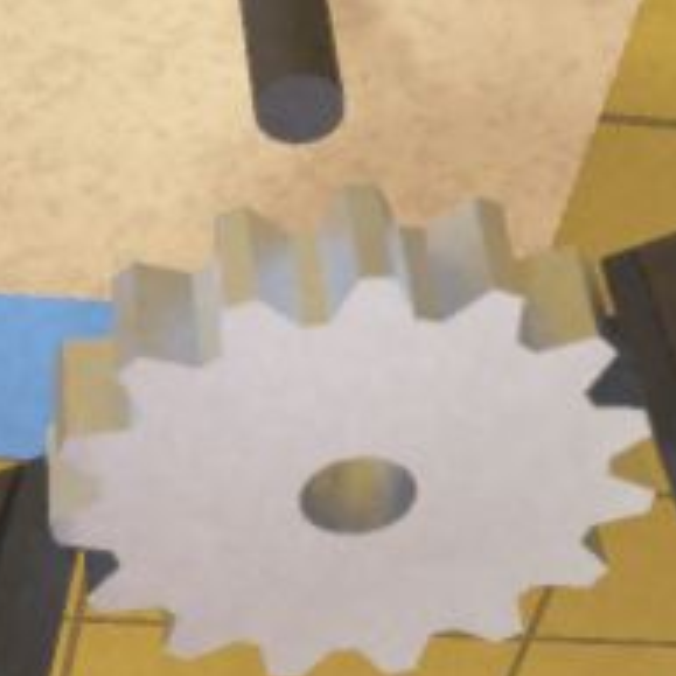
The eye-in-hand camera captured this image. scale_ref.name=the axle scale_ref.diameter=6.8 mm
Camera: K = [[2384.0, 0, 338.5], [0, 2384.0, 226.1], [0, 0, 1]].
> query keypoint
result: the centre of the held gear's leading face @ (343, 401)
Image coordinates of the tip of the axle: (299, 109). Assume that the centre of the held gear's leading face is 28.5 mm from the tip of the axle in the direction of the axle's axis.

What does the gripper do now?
It's lined up and straight, so push it straight on.
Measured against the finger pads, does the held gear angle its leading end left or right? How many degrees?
right, 3 degrees
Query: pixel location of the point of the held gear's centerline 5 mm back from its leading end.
(352, 460)
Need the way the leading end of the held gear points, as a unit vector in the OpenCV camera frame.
[-0.11, -0.69, 0.72]
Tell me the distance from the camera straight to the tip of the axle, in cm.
17.4 cm
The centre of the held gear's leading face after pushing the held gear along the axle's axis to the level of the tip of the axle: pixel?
(300, 112)
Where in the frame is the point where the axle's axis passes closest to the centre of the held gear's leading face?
(342, 399)
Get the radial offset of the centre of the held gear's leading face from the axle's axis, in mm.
0.3 mm
